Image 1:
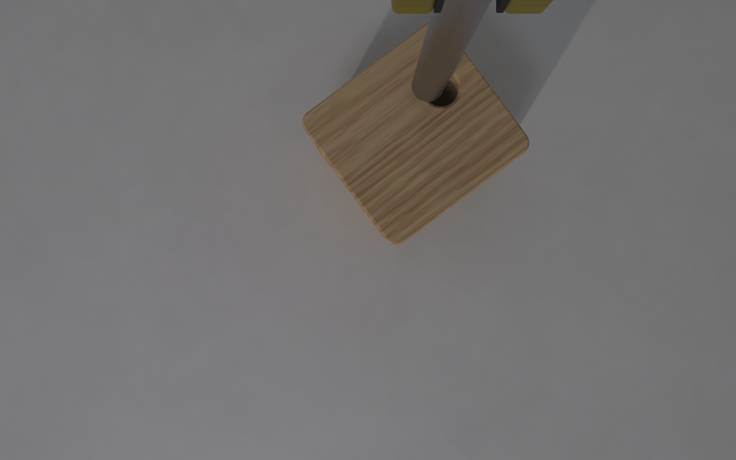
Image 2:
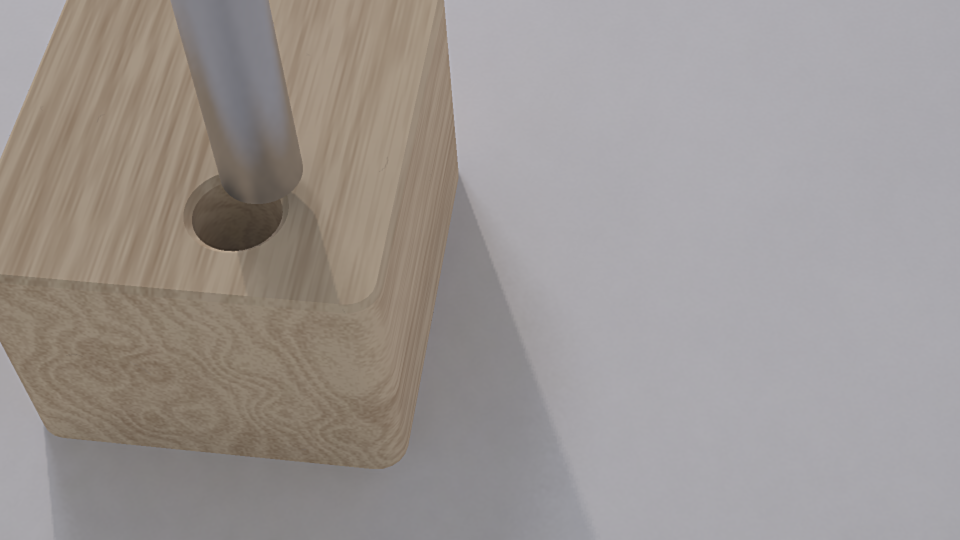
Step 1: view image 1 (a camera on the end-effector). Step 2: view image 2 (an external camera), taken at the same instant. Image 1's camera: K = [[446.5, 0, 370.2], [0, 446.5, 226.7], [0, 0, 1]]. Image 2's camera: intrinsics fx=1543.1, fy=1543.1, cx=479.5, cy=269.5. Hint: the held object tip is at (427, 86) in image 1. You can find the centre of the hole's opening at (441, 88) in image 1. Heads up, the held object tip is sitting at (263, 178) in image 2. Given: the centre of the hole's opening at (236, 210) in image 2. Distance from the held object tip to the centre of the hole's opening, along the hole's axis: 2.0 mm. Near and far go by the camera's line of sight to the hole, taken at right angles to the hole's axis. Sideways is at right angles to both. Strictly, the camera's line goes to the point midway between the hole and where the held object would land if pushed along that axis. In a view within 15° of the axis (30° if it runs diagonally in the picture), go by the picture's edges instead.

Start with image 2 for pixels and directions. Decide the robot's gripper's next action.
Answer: Move the held object 4.6 mm left and 2.7 mm closer to the camera. Then guide it straight in.
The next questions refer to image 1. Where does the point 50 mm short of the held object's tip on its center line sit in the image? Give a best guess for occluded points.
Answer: (454, 19)
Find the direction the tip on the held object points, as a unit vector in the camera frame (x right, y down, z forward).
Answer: [0.00, 0.00, 1.00]
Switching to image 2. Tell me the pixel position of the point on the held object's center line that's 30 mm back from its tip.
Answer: (224, 17)
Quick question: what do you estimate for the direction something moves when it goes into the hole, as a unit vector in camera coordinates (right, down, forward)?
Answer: [0.04, 0.59, 0.80]
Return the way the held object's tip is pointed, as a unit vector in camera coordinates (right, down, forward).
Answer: [0.04, 0.59, 0.80]
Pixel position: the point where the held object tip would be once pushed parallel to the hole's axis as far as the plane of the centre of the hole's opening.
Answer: (265, 187)
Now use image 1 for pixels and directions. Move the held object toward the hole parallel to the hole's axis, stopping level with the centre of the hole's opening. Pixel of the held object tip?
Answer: (426, 88)
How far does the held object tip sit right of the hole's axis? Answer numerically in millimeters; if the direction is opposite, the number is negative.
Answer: -4.8
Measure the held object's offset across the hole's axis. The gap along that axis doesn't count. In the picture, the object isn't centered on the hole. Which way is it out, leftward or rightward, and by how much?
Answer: Leftward, 4.8 mm
